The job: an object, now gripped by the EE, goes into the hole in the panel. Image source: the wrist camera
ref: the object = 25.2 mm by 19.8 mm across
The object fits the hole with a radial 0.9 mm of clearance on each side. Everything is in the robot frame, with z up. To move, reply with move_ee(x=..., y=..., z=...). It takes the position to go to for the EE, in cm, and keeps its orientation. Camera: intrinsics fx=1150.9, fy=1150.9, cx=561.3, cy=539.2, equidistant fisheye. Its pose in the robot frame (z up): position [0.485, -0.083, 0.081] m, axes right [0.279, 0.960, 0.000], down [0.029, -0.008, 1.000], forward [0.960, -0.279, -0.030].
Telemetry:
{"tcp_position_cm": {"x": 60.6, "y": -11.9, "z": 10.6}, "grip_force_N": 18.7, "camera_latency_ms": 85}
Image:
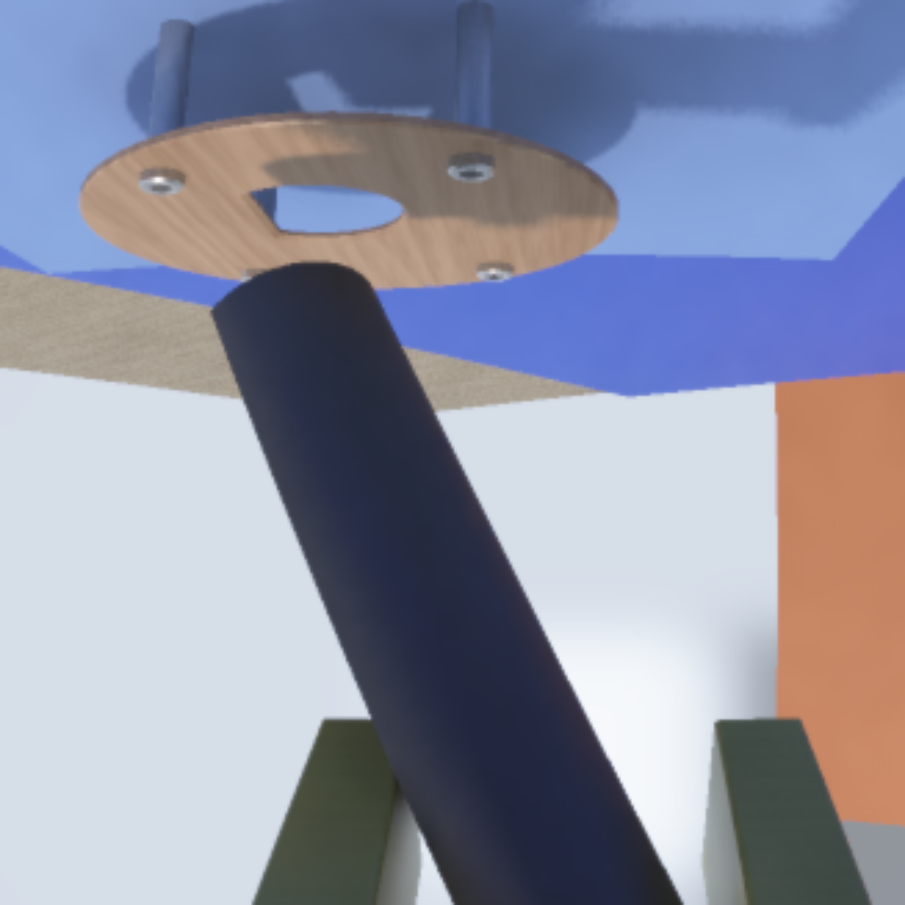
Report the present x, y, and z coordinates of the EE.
{"x": 60.6, "y": -11.9, "z": 10.6}

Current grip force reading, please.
18.7 N

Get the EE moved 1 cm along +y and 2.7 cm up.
move_ee(x=60.6, y=-10.9, z=13.3)
